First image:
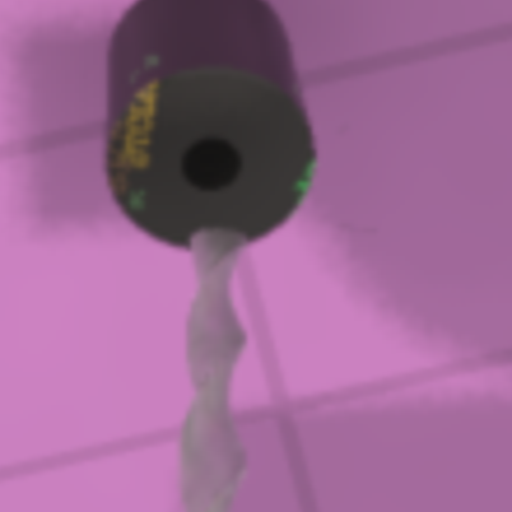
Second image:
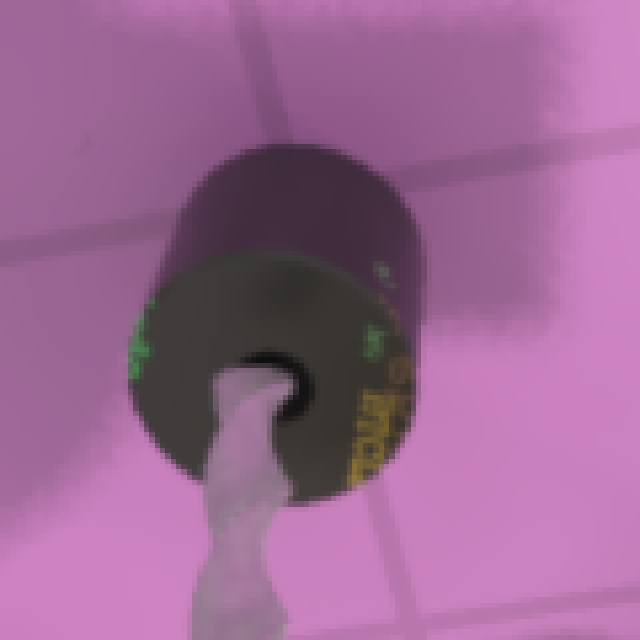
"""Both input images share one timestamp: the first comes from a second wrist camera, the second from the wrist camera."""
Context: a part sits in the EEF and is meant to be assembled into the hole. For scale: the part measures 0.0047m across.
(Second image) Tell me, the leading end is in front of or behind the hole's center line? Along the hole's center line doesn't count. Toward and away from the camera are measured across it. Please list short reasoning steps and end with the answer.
The second image: leading end at (254, 383), hole at (272, 388)
The first image: leading end at (219, 239), hole at (211, 164)
Let g be the gap along the axis, d the offset away from the second image's camera, and s the offset to the right in the second image
s ≈ -1.1 mm
In the second image it looks 0.0 mm out along the axis: 0.49 g + 0.87 d + 0.01 s = 0.0
In the first image it looks 6.1 mm out along the axis: 0.55 g - 0.79 d - 0.28 s = 6.1
Solving: g = 5.8 mm, d = -3.3 mm
Answer: in front
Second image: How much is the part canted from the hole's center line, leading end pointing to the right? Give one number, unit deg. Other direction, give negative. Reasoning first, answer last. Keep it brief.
Leading end at (254, 383)
20 mm back along its center line: (242, 580)
If it were straight, that would be at (205, 582)
The difference has a component of 35.4 px to the right
At about 21.0 px/mm, that's 35.4 / 21.0 = 1.7 mm
Its tail end leans asin(1.7 / 20) = 5° that way, so its leading end points to the left
Answer: -5
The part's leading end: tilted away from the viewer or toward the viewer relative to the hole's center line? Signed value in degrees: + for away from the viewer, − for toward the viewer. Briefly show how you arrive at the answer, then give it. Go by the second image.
If it were straight, the part would be seen about 30° from end-on
It's seen about 28° from end-on
Its tail end leans 30 - 28 = 2° toward the viewer, so its leading end points away from the viewer
Answer: 2
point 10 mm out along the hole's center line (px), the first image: (219, 235)
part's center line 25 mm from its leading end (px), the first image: (212, 479)
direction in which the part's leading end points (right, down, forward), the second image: [-0.09, -0.58, 0.81]
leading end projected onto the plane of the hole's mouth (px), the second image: (265, 338)
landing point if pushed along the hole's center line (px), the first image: (214, 198)
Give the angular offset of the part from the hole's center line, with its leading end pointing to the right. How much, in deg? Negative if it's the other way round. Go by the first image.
5
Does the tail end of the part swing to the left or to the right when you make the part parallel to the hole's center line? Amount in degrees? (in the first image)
right, 5°
